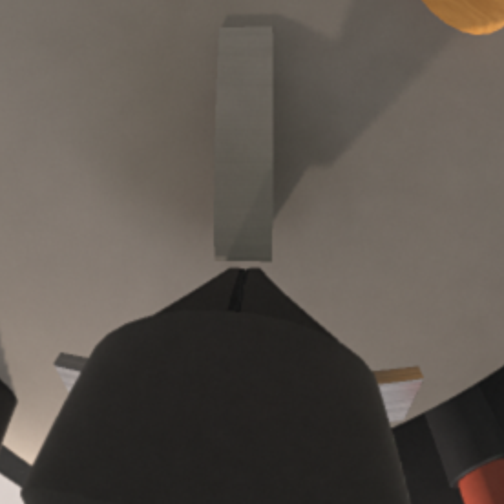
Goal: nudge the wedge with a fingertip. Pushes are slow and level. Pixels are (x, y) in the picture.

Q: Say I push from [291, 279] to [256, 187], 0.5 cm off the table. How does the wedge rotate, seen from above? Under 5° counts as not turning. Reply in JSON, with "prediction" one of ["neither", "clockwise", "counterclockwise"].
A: {"prediction": "neither"}

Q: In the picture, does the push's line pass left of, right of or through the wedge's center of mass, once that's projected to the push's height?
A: Through it

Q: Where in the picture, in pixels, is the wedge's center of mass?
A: [245, 163]

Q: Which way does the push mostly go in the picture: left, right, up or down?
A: up
